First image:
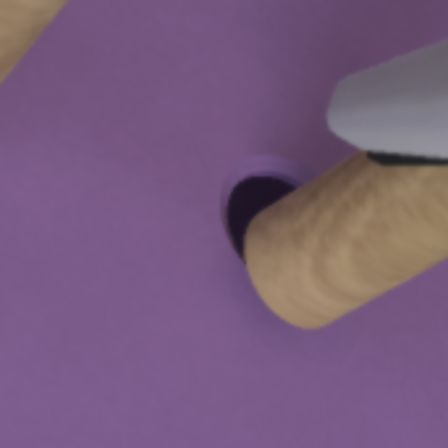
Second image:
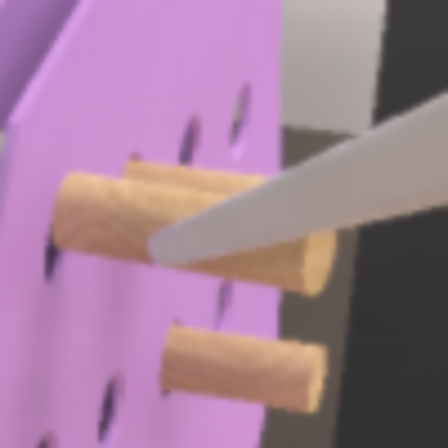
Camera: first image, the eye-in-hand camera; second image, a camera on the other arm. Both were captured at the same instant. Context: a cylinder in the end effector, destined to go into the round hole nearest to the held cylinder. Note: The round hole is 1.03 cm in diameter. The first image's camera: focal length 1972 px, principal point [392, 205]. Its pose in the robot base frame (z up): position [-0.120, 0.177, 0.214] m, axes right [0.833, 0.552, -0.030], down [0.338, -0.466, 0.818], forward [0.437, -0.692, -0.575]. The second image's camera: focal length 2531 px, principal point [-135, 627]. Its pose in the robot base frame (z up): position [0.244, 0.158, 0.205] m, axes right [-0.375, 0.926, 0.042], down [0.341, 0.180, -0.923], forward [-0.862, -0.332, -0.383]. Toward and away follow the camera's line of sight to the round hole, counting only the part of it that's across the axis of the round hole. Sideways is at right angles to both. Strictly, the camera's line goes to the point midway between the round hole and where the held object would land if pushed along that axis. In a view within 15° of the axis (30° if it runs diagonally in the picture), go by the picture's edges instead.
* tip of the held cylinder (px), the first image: [294, 267]
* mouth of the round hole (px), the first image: [289, 224]
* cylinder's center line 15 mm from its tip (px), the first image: [430, 187]
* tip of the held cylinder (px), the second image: [69, 211]
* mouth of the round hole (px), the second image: [60, 244]
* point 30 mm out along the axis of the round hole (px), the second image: [291, 275]
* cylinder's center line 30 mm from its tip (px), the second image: [290, 248]
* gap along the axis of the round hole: 1.0 mm
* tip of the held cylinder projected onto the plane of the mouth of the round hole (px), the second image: [62, 210]
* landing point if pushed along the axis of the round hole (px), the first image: [288, 273]
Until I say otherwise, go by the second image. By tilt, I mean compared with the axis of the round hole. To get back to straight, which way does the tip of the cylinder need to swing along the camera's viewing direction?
Toward the camera
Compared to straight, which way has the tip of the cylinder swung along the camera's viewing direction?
Away from the camera
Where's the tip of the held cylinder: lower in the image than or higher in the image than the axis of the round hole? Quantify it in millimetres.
higher, 4.3 mm
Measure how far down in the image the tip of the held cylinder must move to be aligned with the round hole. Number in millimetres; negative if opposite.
+4.3
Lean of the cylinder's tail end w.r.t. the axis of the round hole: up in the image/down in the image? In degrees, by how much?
down, 2°
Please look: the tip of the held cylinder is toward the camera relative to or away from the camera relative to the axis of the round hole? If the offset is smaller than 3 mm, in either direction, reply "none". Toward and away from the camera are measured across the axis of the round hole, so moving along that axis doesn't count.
none
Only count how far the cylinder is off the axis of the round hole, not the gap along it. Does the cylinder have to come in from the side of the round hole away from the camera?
No
